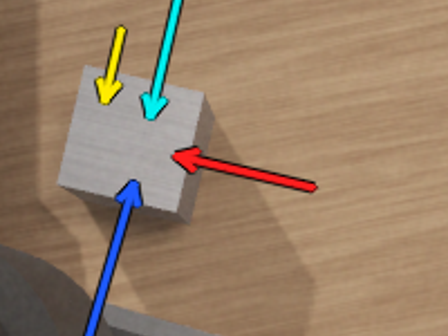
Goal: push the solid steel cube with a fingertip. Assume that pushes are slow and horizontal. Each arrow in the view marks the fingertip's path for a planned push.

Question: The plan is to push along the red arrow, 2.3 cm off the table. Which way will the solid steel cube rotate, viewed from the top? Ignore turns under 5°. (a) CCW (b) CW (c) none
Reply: c
